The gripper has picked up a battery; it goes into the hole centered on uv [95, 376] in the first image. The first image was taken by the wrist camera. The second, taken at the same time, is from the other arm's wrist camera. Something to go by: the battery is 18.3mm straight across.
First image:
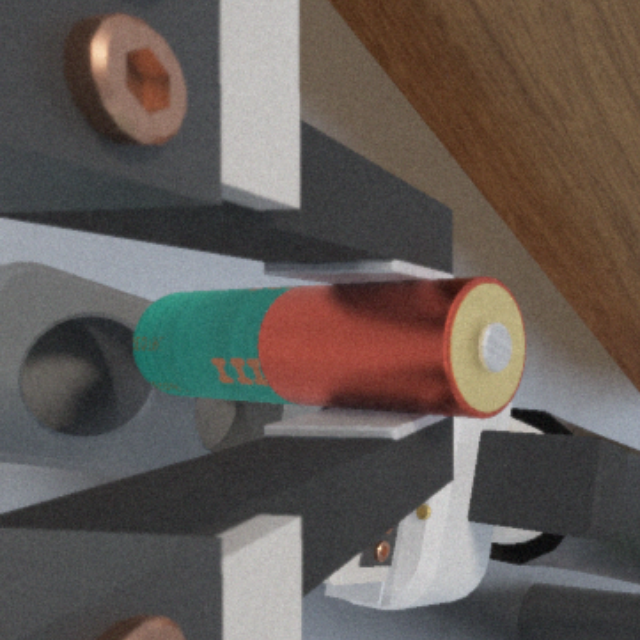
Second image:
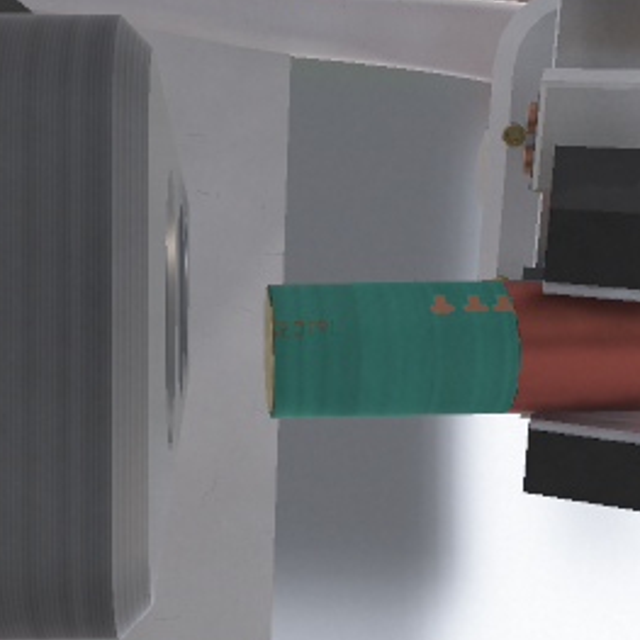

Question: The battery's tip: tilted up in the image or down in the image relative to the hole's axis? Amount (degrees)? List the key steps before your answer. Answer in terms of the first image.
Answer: Tip at [185, 343]
50 mm back along its center line: [401, 346]
If it were straight, that would be at [402, 339]
The difference has a component of 6.7 px down in the image
At about 7.18 px/mm, that's 6.7 / 7.18 = 0.9 mm
Its tail end leans asin(0.9 / 50) = 1° that way, so its tip points up in the image
Answer: Up, 1 degree

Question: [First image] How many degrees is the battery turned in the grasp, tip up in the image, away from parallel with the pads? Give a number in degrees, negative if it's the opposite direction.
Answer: 0

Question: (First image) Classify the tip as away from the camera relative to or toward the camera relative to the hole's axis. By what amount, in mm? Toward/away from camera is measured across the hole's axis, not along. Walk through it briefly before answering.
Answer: The first image: tip at [185, 343], hole at [95, 376]
The second image: tip at [267, 351], hole at [186, 293]
Let g be the gap along the axis, d the offset away from the first image's camera, and s the offset downward in the first image
s ≈ -5.7 mm
In the first image it looks 12.7 mm out along the axis: 0.44 g + 0.9 d + 0.04 s = 12.7
In the second image it looks 11.1 mm out along the axis: 1.0 g - 0.02 d - 0.01 s = 11.1
Solving: g = 11.2 mm, d = 8.9 mm
Answer: Away, 8.9 mm

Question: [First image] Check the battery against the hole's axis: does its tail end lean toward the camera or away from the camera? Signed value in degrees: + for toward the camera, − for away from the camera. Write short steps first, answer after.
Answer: Tip at [185, 343]
50 mm back along its center line: [401, 346]
If it were straight, that would be at [402, 339]
The difference has a component of 0.0 px away from the camera
At about 4.94 px/mm, that's 0.0 / 4.94 = 0.0 mm
Its tail end leans asin(0.0 / 50) = 0° that way
Answer: 0
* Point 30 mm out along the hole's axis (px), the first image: [202, 378]
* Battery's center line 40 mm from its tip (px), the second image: [557, 345]
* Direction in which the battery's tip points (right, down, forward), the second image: [-1.00, 0.02, -0.01]
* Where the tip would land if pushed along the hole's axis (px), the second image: [185, 351]
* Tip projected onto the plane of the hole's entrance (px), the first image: [148, 344]

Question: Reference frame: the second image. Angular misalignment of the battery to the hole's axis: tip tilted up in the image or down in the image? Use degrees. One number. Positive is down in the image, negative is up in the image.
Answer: 1

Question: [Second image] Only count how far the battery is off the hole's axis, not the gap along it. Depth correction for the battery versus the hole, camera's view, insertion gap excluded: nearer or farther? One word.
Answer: farther

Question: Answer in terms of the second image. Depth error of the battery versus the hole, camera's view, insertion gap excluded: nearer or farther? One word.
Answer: nearer
